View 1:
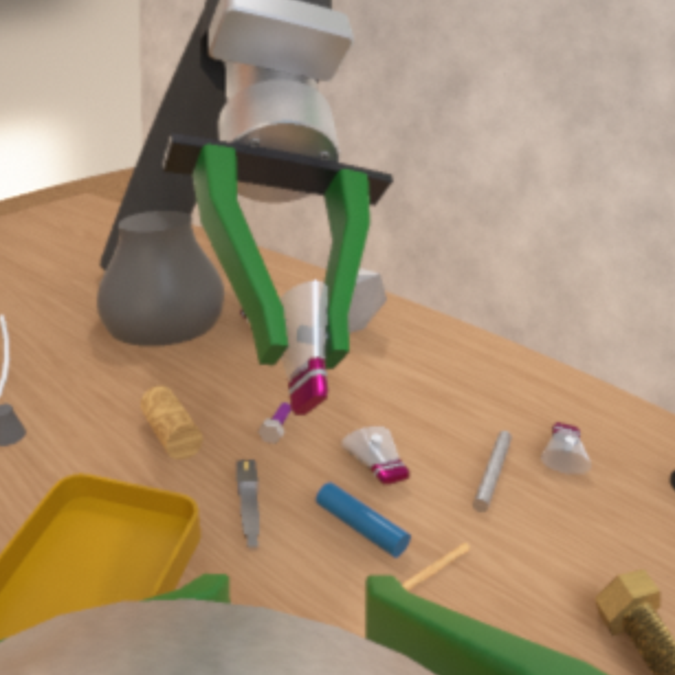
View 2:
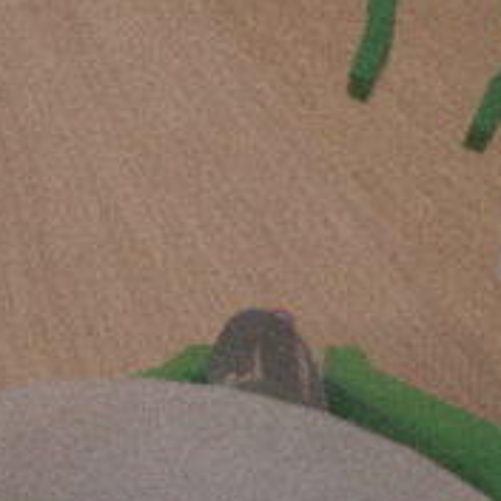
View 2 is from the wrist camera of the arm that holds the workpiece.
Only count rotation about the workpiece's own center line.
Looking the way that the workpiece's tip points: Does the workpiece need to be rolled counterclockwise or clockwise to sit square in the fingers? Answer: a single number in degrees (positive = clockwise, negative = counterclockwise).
8
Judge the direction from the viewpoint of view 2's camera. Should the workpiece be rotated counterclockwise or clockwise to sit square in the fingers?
Clockwise
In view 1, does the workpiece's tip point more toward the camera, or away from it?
Toward
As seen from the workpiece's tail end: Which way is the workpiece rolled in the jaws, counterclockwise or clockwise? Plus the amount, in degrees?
8 deg counterclockwise
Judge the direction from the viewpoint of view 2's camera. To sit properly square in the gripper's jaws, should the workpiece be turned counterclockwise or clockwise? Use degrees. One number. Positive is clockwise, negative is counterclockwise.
8
